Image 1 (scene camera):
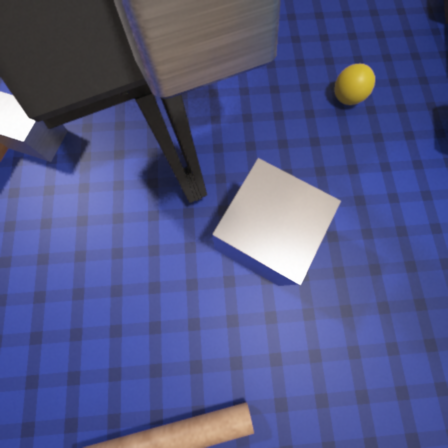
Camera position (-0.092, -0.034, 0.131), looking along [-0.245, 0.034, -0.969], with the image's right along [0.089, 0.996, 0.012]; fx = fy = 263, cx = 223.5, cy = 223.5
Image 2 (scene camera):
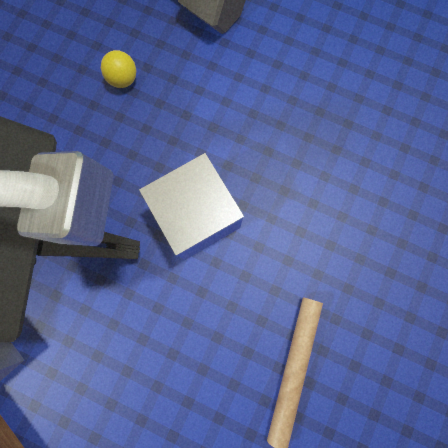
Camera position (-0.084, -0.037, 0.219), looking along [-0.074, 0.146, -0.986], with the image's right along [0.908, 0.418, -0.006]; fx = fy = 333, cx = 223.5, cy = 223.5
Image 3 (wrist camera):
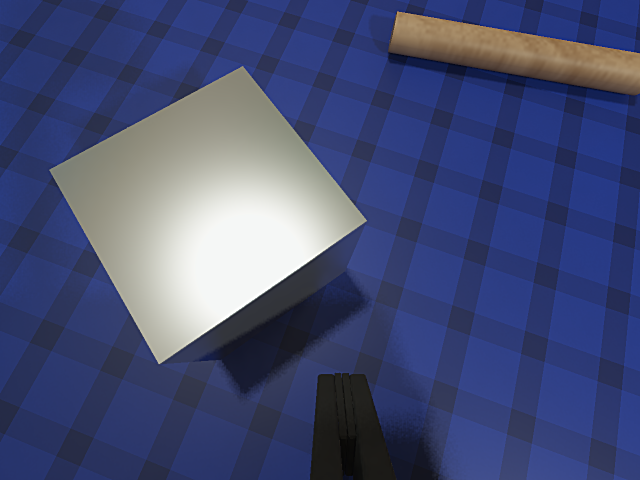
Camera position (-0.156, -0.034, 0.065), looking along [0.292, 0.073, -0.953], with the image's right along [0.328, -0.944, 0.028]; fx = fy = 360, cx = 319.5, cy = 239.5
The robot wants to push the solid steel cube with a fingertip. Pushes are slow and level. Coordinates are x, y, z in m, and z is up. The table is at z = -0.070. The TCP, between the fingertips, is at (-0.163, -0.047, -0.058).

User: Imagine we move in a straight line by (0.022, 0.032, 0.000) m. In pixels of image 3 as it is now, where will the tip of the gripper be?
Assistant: (271, 291)

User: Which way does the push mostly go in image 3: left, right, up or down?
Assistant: up

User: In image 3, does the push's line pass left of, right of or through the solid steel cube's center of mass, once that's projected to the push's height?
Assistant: Through it

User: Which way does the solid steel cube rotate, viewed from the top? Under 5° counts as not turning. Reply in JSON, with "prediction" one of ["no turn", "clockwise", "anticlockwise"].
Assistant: {"prediction": "no turn"}
